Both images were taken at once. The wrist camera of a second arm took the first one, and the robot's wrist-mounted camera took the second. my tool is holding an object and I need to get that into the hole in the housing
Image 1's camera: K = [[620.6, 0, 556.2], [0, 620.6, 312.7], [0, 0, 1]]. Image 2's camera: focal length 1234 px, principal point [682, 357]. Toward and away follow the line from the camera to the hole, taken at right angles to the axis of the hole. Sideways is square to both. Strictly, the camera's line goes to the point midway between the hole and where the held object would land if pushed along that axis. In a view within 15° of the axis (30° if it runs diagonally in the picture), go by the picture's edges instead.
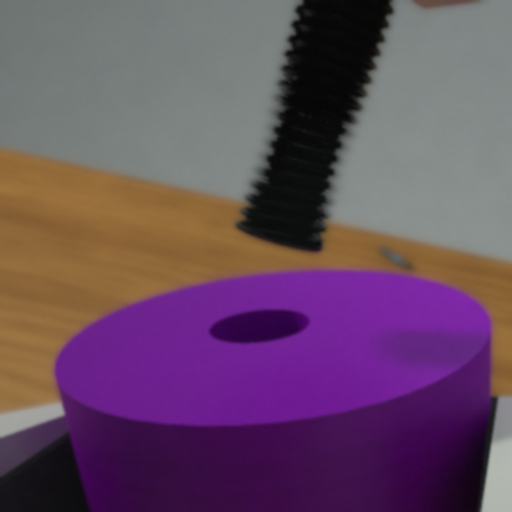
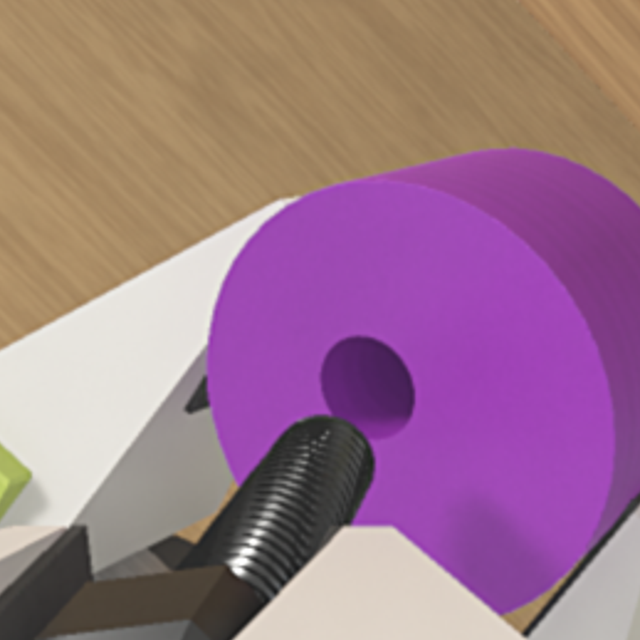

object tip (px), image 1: [279, 239]
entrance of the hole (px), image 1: [260, 325]
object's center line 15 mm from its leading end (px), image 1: [316, 112]
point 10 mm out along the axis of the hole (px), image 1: [250, 246]
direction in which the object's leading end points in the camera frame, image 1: [-0.32, 0.94, 0.11]
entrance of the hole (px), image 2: [367, 388]
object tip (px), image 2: [325, 460]
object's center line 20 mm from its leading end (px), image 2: [268, 551]
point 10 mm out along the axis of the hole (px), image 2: [310, 418]
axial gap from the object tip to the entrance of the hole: 11.3 mm
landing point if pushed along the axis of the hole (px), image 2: [388, 424]
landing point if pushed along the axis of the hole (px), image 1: [289, 330]
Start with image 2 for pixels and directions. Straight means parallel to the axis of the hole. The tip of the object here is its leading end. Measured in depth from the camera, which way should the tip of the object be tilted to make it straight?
Toward the camera
